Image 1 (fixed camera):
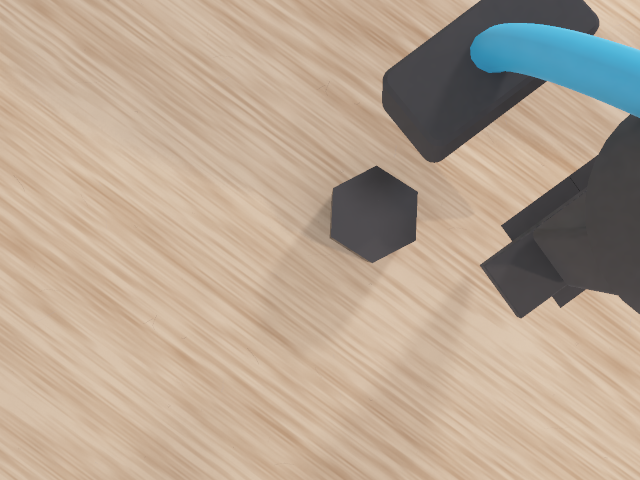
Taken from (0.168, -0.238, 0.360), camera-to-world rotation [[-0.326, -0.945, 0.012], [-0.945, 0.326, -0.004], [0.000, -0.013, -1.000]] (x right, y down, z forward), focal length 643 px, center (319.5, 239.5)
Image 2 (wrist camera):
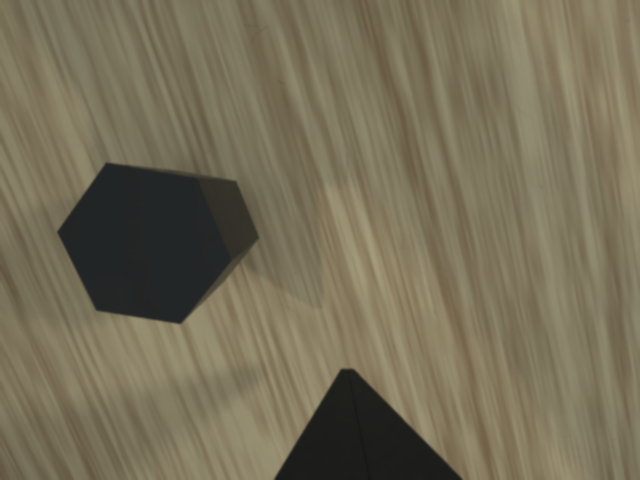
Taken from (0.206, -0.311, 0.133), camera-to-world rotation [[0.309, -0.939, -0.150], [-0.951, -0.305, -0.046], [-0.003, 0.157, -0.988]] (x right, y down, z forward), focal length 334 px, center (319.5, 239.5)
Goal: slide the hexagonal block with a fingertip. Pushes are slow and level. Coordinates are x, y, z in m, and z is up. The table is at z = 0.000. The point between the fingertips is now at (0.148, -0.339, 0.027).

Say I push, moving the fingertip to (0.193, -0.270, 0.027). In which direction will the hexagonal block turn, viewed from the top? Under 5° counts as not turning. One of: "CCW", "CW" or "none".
CCW

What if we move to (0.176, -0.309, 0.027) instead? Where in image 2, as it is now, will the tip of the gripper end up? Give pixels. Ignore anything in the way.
(289, 273)

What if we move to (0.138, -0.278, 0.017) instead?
(181, 335)

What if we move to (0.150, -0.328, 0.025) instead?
(320, 358)

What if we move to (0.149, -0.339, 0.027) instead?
(348, 371)

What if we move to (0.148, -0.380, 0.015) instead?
(445, 388)
